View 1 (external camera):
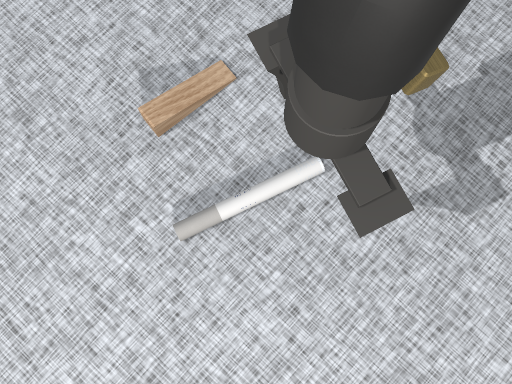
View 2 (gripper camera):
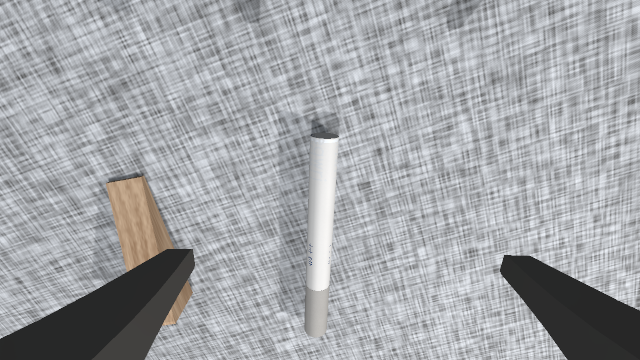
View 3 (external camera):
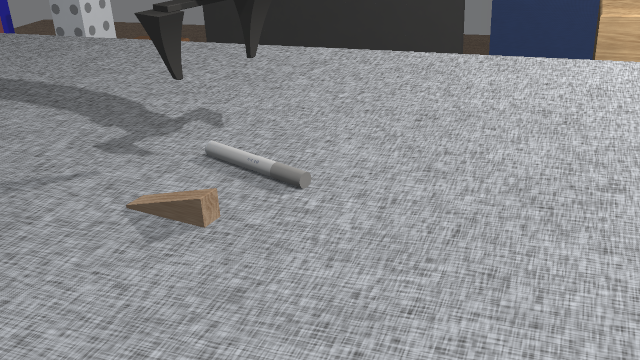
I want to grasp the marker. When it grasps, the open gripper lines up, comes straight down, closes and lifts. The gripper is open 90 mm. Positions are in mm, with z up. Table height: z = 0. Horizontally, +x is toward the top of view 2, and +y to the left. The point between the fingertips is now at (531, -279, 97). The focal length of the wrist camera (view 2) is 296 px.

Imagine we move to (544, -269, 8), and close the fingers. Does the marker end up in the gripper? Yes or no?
Yes
